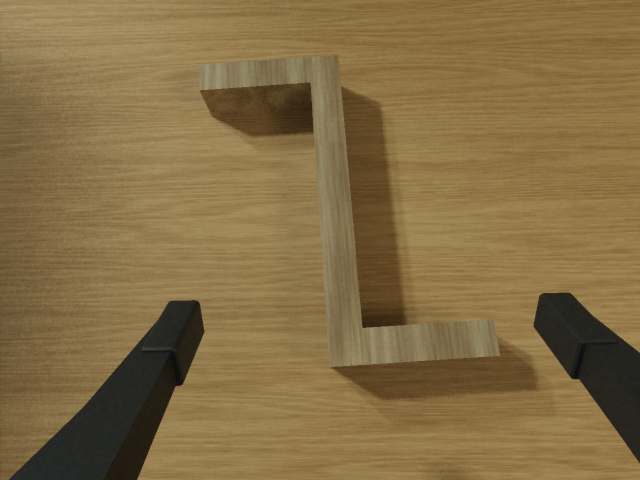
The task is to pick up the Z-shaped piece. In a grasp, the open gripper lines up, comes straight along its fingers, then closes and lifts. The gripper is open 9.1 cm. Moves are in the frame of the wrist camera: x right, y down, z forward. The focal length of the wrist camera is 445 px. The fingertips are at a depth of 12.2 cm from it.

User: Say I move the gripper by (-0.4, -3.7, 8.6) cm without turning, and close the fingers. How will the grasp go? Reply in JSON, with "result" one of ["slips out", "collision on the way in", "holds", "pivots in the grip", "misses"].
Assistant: {"result": "holds"}
